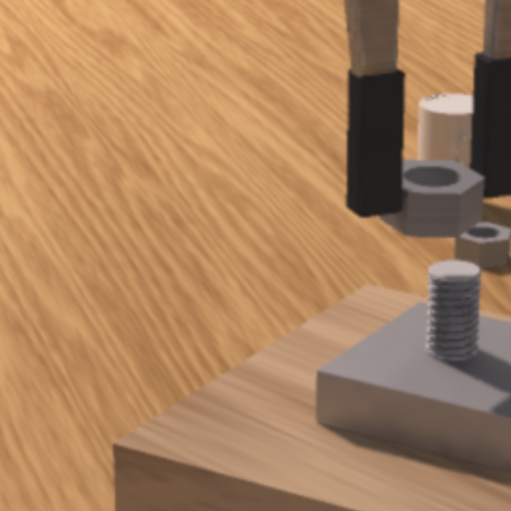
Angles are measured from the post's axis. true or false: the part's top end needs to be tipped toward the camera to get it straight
false
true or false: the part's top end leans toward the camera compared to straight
true
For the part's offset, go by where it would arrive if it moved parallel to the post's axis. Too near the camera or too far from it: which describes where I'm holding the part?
Too near the camera.
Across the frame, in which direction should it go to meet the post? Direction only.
right
